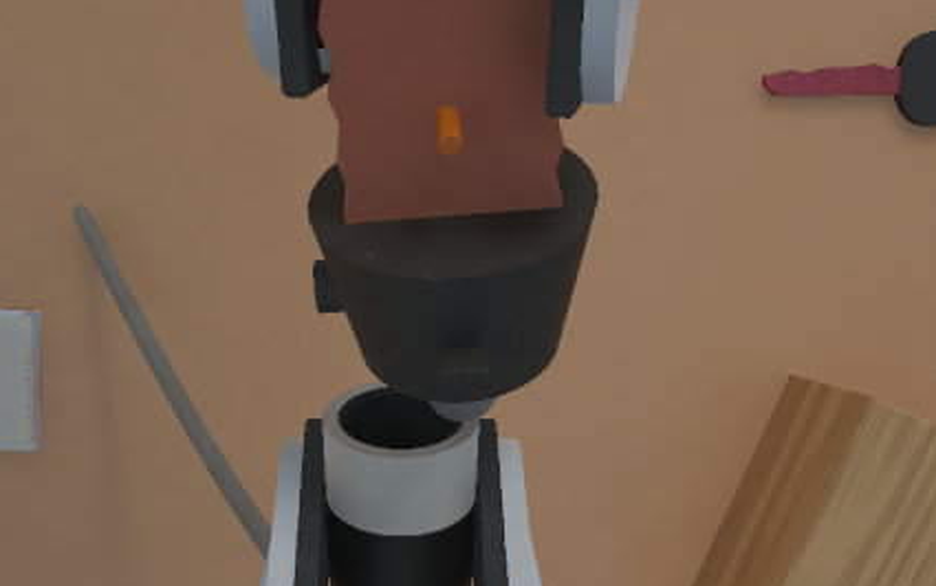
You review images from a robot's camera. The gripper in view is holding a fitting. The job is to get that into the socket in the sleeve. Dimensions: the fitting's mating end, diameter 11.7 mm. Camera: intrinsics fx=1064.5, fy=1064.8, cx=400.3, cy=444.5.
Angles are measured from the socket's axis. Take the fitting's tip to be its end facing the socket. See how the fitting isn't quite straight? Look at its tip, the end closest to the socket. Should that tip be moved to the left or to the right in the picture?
Left
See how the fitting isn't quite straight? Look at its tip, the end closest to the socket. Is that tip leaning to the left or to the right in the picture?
Right
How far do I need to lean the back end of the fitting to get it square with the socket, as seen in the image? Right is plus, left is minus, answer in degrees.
4°
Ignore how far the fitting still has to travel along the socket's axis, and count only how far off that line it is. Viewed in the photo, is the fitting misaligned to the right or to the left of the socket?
Right
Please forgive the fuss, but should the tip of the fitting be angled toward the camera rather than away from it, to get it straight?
Yes
